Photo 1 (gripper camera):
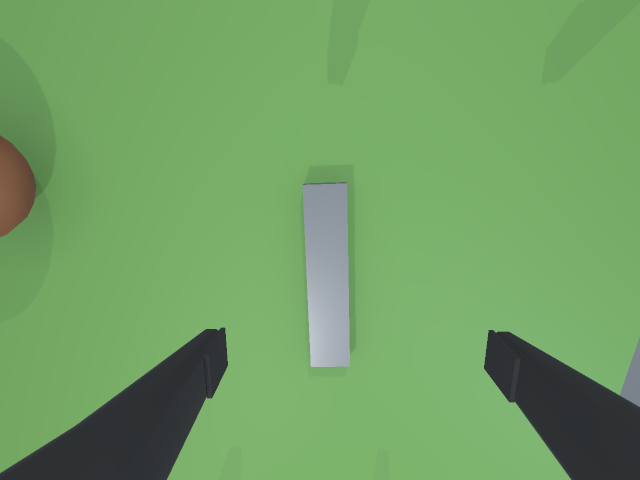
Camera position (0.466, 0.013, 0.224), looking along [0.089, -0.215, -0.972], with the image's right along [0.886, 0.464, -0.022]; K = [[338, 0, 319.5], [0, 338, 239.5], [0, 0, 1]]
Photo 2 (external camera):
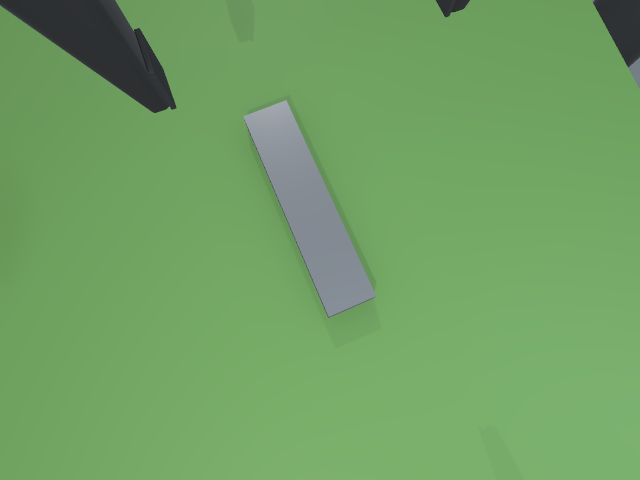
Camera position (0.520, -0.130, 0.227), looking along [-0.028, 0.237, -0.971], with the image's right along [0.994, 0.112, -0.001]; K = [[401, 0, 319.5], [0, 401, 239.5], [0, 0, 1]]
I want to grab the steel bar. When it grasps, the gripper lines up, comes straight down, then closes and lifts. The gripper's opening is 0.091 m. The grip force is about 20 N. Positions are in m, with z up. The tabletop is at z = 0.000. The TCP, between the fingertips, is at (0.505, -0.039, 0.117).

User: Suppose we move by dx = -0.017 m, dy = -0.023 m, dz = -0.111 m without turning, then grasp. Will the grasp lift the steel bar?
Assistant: Yes

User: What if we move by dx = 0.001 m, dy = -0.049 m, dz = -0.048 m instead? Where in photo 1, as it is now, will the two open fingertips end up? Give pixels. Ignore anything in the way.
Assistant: (217, 372) and (391, 374)

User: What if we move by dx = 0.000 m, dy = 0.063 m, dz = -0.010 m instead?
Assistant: (309, 185) and (579, 184)
